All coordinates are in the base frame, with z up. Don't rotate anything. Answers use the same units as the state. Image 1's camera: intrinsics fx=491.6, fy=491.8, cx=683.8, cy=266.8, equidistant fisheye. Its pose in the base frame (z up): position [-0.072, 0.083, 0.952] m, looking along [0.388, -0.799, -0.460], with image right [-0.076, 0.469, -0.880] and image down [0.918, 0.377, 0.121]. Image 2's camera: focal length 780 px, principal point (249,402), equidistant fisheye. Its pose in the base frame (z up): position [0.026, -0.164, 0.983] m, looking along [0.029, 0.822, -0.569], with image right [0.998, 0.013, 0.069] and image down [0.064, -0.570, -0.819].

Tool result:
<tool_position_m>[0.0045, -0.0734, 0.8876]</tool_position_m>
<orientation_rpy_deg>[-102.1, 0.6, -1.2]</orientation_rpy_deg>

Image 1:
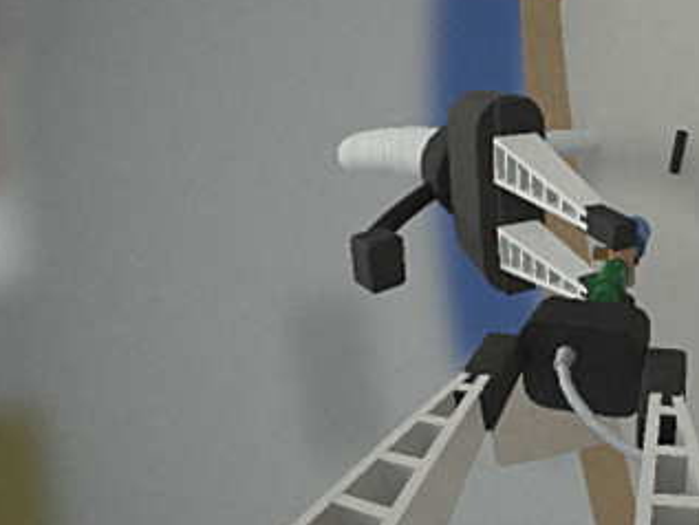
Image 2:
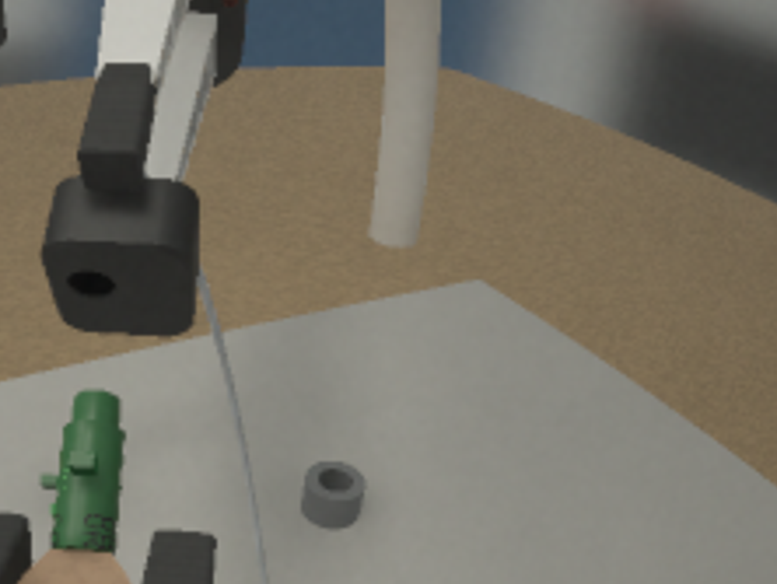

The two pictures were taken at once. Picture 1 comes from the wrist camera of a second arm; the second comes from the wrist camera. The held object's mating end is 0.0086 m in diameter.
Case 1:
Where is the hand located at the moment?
[0.0045, -0.0734, 0.8876]

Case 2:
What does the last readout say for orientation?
[-102.1, 0.6, -1.2]
